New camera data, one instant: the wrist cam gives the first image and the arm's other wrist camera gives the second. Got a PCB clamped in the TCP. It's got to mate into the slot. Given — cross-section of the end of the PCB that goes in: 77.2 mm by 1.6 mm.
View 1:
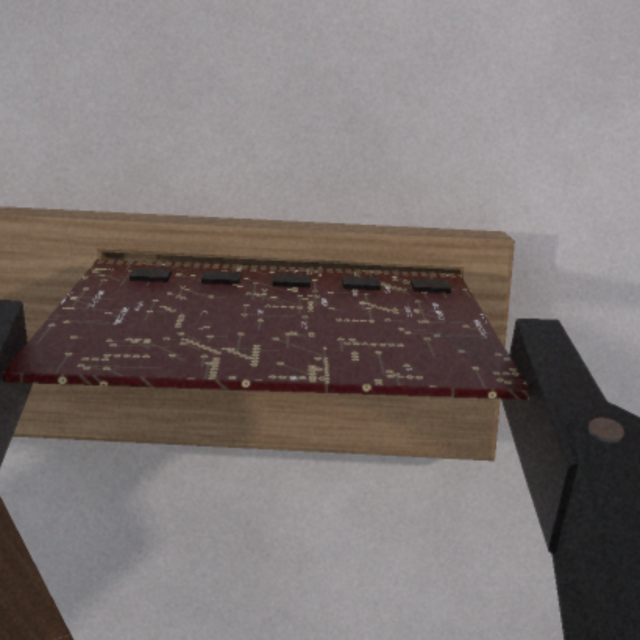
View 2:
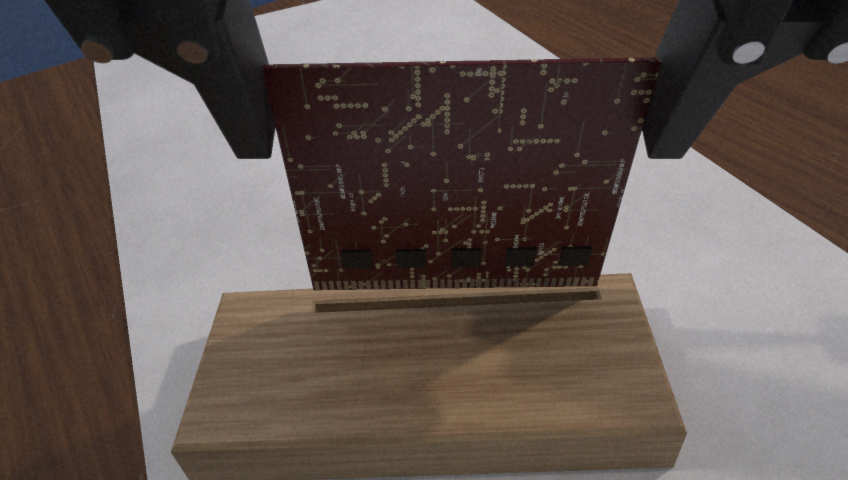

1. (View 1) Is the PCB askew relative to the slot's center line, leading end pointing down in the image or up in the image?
Up
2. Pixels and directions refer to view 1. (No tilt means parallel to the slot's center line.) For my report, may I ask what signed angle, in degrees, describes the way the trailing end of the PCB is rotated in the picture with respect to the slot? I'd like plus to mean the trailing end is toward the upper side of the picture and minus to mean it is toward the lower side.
-5°
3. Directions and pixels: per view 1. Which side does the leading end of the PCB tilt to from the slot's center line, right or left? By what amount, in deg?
Left, 3°
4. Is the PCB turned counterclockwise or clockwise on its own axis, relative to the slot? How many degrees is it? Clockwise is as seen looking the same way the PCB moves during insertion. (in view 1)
0°
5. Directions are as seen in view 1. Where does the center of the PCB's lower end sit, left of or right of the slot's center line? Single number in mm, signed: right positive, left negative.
+0.3
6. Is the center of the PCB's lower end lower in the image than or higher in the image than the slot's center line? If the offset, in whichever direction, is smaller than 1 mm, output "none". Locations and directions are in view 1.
none
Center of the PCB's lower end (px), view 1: [279, 269]
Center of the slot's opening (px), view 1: [279, 268]
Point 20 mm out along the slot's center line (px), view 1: [272, 285]
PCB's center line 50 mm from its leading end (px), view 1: [273, 345]
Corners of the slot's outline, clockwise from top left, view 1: [100, 252], [460, 270], [458, 284], [100, 266]
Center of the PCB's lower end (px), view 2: [454, 286]
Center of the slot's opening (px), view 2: [454, 300]
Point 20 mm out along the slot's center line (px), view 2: [451, 247]
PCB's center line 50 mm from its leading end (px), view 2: [458, 139]
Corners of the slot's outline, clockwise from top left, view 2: [315, 302], [595, 289], [598, 297], [313, 311]
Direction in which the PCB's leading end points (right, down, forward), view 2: [0.02, 0.69, 0.73]
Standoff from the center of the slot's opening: 4.9 mm
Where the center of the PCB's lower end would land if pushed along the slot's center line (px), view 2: [455, 298]
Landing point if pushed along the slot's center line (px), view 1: [281, 266]
